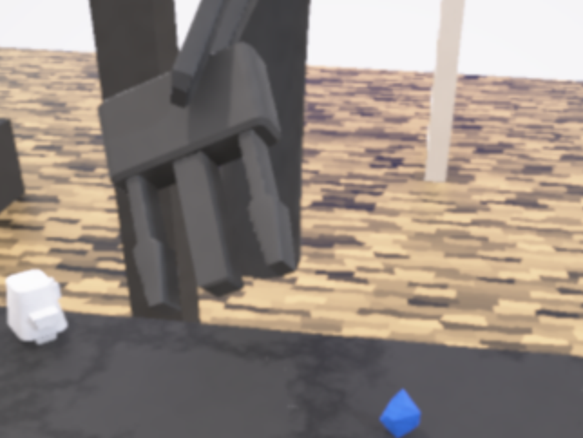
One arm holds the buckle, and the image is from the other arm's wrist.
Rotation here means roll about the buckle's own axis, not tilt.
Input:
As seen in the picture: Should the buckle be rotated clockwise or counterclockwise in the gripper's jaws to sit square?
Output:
Clockwise
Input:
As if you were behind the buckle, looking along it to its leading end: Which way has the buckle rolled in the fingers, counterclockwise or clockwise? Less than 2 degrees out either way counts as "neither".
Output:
Clockwise
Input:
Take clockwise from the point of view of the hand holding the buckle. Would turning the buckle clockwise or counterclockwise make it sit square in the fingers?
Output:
Counterclockwise
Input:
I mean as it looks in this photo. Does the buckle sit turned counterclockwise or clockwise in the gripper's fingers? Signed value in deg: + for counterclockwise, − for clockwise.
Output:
32
